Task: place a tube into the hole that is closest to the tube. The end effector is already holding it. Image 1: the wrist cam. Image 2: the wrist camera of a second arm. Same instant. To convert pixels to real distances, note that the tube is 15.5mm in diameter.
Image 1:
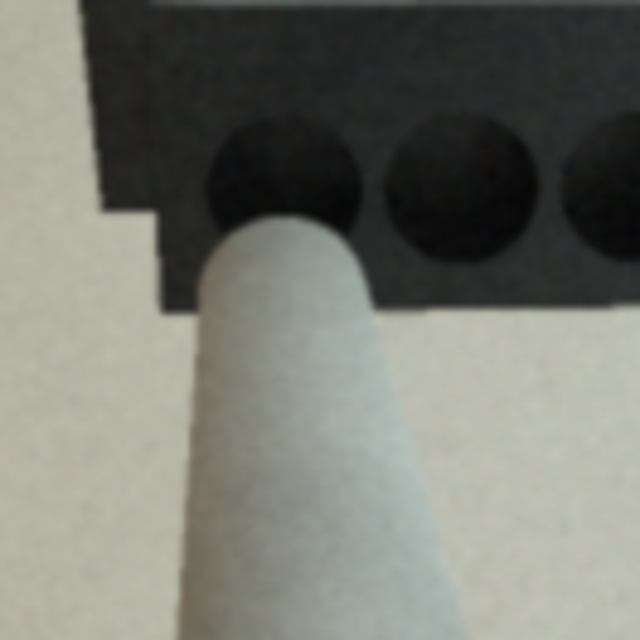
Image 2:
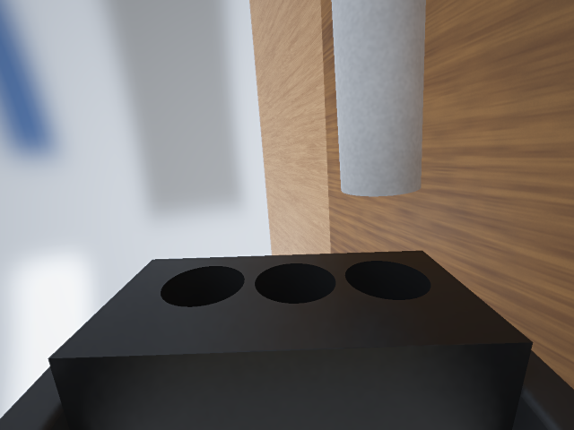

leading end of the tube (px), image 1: x=282, y=298
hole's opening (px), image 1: x=284, y=192
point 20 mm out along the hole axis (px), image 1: x=276, y=241
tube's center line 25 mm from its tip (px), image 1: x=292, y=391
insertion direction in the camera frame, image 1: [-0.02, -0.27, 0.96]
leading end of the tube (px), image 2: x=379, y=187
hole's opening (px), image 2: x=386, y=277
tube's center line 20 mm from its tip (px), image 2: x=378, y=82
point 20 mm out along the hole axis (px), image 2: x=393, y=178
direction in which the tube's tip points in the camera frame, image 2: [0.10, 0.96, 0.27]
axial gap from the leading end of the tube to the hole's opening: 17.2 mm
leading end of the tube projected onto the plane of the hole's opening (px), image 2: x=375, y=264
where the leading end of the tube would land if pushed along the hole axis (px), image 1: x=288, y=250
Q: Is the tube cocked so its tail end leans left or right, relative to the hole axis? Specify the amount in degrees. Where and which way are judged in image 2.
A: 4 deg left
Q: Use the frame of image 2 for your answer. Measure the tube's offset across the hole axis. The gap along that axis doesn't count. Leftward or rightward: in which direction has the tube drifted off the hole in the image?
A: Leftward
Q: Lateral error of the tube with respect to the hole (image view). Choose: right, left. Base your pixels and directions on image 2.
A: Left
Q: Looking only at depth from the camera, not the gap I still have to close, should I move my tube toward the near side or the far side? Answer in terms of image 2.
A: Toward the near side.
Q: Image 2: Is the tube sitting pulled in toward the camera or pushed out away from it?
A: Pushed out away from the camera, 5.8 mm.
